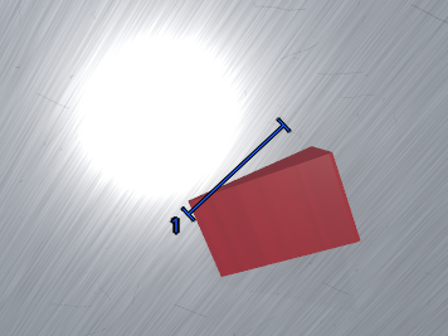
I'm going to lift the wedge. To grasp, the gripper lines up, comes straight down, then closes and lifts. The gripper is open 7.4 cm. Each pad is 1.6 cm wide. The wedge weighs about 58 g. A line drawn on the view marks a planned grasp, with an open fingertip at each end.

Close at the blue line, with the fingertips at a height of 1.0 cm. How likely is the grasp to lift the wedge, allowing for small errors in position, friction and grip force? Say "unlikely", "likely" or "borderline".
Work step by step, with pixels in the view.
Open fingertips: (188, 214) and (283, 125)
Way in: clear.
The fingers overlap it by 0.2 cm from their tips.
They meet a corner or a slope.
That's too steep for friction to hold.
Answer: unlikely
